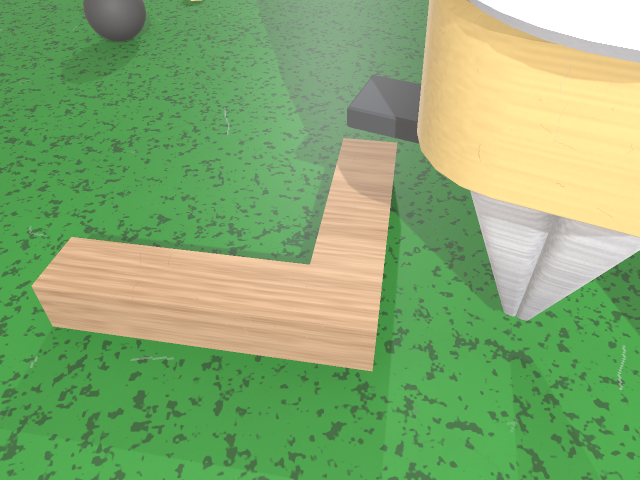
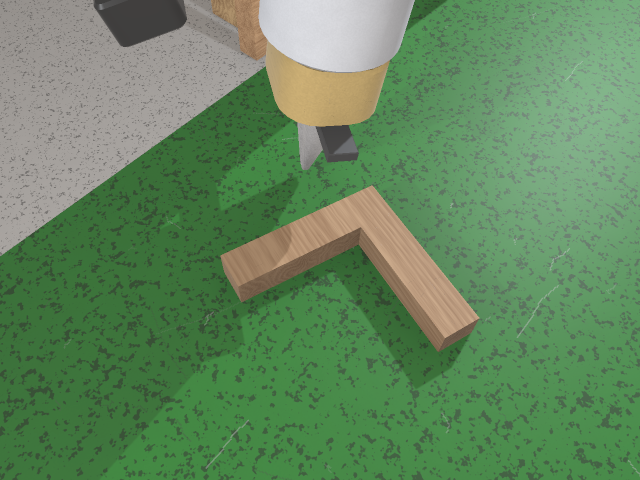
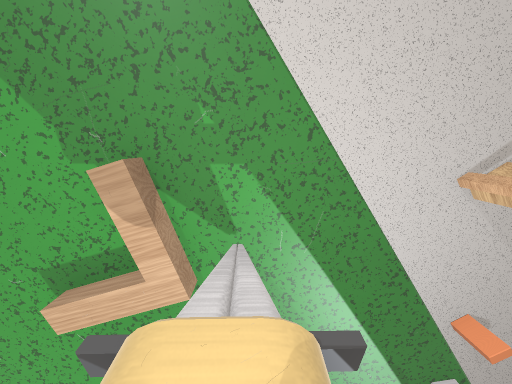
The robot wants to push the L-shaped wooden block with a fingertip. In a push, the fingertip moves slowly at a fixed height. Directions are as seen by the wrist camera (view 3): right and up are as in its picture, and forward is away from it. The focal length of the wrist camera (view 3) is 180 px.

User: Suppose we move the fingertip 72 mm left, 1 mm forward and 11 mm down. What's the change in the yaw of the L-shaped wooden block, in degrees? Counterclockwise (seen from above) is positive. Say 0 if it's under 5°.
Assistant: 0
